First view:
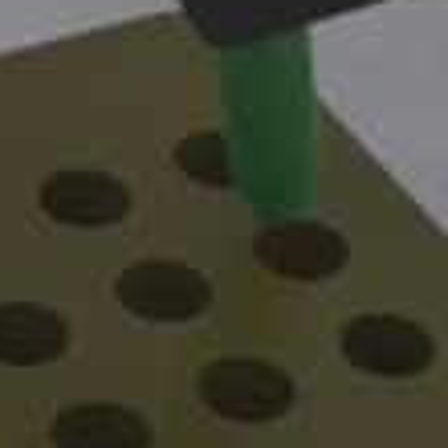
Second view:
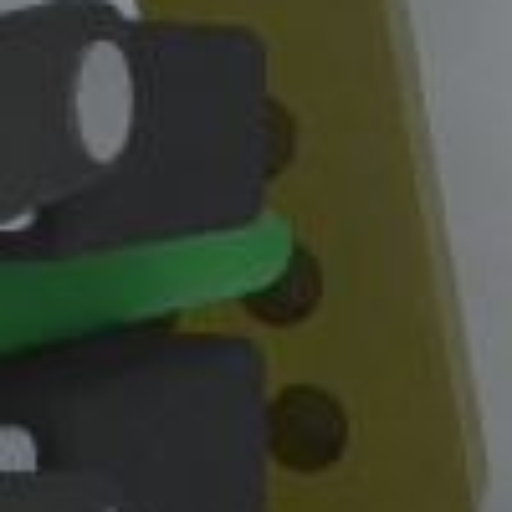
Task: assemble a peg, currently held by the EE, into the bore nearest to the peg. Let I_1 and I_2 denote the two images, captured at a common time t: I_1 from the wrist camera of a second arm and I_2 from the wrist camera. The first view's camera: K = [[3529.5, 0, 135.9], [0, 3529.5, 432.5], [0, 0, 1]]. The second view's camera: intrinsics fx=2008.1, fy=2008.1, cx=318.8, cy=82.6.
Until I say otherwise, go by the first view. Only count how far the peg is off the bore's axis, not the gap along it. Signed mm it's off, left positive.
2 mm

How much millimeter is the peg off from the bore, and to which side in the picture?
2 mm to the left

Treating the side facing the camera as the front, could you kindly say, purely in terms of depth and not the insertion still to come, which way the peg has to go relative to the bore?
Toward the front

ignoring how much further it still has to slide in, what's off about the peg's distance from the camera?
it's too far

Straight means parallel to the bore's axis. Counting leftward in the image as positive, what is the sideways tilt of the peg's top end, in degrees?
10°

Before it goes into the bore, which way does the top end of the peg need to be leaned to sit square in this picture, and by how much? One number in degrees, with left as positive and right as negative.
-10°

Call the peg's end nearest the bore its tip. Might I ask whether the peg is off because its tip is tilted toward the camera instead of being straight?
No

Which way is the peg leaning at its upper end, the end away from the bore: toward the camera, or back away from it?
Toward the camera
